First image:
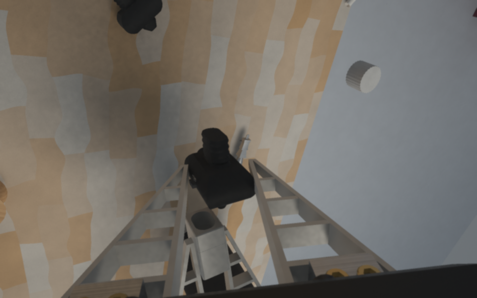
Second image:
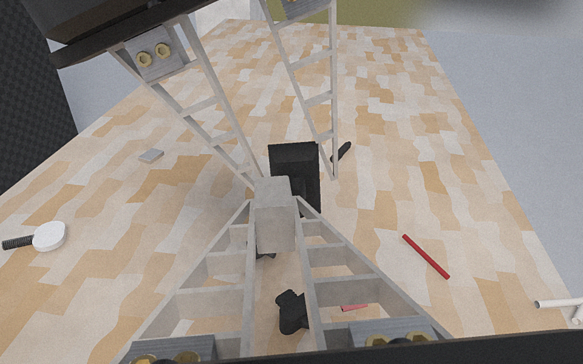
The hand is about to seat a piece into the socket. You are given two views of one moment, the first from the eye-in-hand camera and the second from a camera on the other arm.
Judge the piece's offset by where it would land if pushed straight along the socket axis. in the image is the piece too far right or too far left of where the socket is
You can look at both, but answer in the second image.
too far right

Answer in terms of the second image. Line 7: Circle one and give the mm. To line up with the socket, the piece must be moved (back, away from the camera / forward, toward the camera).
Forward, toward the camera, 2.8 mm

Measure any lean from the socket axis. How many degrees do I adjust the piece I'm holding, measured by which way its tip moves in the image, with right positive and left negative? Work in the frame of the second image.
2°

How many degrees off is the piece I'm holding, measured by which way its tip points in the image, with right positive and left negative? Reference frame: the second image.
-2°

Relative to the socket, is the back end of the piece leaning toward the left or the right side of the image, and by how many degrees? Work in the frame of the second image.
Toward the right side, 2 degrees
